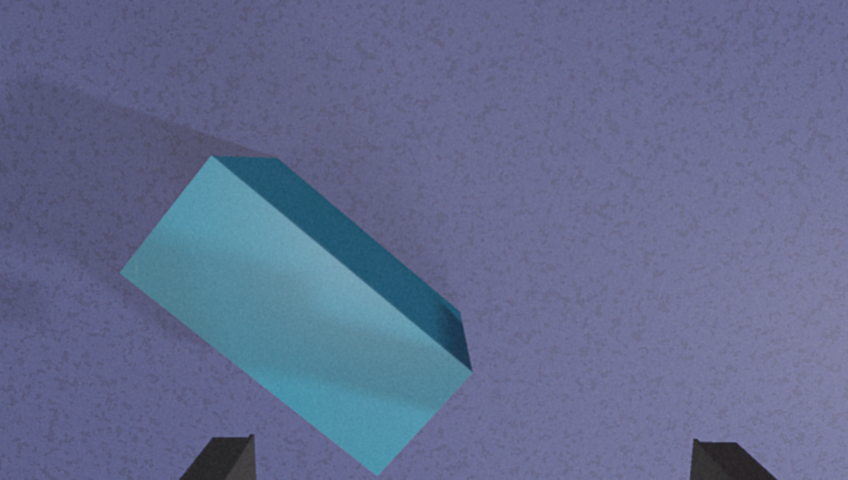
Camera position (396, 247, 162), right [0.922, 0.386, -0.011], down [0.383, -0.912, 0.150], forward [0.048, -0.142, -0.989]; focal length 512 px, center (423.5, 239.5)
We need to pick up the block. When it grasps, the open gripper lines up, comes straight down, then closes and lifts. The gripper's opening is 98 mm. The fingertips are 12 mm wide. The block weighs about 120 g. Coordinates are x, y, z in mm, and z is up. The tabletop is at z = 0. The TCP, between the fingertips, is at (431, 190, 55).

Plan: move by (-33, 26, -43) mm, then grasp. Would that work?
No.

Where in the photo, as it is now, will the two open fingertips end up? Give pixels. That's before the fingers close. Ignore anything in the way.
(228, 263) and (557, 265)
